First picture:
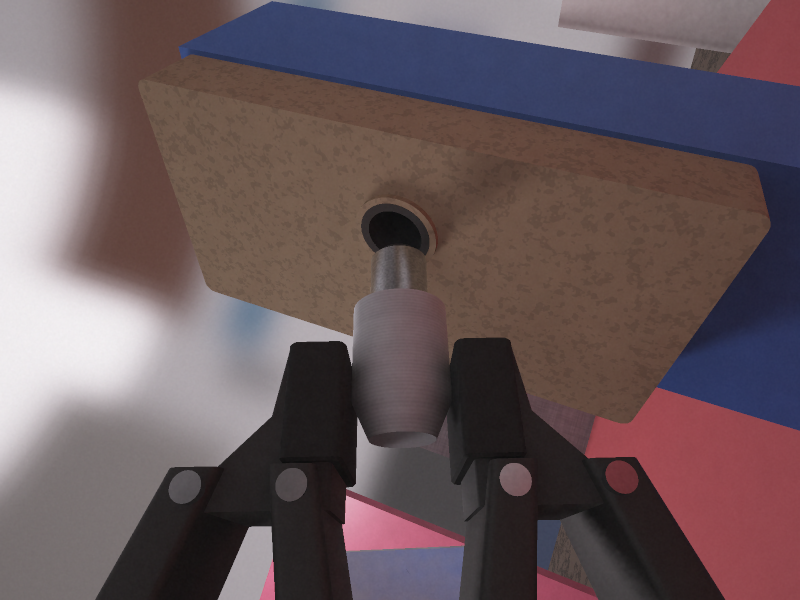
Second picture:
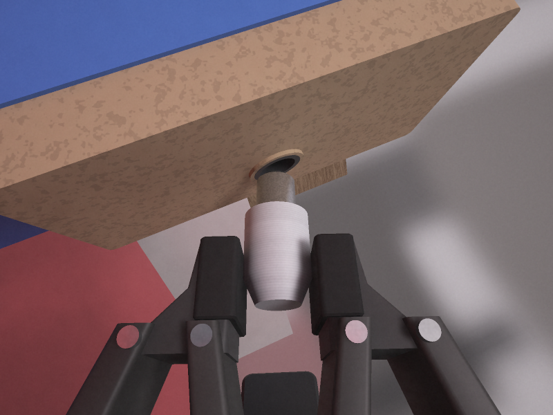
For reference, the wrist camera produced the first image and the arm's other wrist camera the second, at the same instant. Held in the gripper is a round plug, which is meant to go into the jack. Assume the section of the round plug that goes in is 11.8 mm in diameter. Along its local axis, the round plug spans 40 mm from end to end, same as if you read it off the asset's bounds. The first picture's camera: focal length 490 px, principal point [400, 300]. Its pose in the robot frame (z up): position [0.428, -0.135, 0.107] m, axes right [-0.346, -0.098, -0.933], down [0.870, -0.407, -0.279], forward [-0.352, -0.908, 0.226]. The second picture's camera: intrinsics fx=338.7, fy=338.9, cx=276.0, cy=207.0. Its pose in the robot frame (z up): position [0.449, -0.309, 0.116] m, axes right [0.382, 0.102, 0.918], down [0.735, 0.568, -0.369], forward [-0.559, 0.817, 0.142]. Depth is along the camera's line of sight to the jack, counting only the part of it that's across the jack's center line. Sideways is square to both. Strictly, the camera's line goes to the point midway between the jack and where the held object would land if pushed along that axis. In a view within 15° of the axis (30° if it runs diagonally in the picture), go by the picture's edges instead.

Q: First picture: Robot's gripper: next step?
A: Tilt the round plug's tail end 26° left and 6° closer to the camera, pivoting on its tip. Shift the round plug 2.9 mm left and 1.0 mm closer to the camera. Then push it straight in.
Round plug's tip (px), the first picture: [398, 254]
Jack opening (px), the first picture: [394, 235]
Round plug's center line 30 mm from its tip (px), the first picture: [401, 387]
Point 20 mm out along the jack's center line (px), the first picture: [356, 295]
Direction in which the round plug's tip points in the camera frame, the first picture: [-0.02, -0.87, 0.49]
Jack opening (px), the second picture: [277, 168]
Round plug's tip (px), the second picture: [275, 178]
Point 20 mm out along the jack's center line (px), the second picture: [302, 224]
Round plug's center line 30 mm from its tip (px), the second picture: [277, 269]
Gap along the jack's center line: 3.5 mm
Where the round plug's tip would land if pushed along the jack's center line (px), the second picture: [271, 168]
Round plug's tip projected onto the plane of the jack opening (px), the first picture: [404, 245]
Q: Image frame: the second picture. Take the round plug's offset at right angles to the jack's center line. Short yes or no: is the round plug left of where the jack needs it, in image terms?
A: Yes
